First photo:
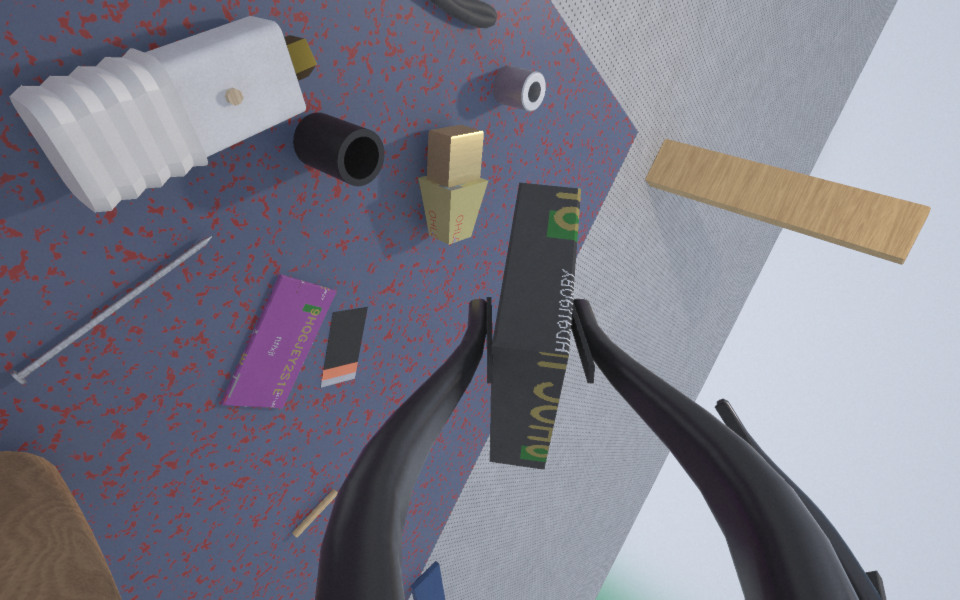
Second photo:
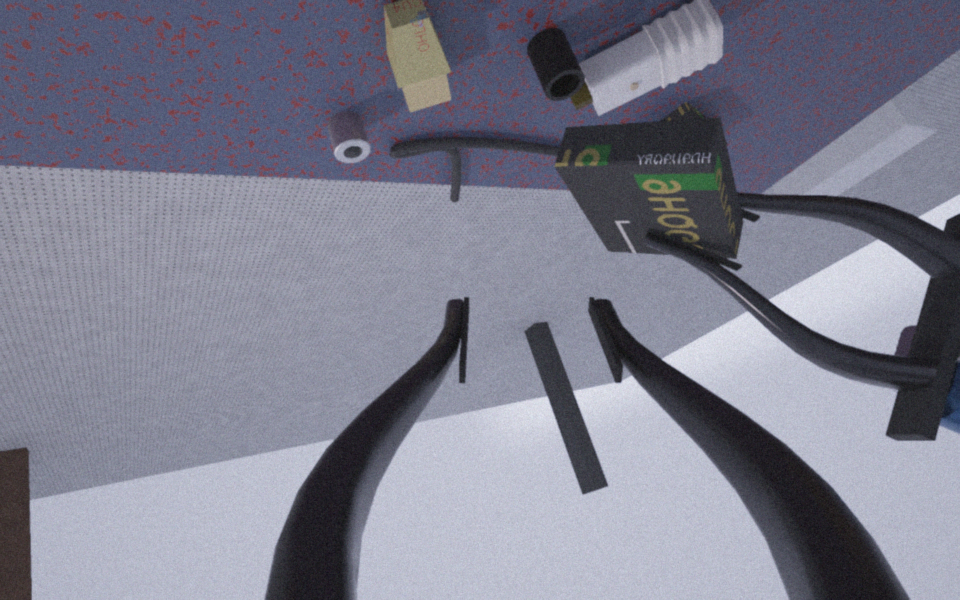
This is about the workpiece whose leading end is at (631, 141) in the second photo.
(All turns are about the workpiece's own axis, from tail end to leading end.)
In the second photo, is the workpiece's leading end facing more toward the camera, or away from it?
toward
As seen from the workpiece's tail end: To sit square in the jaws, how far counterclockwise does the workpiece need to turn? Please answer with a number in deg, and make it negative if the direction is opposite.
+9
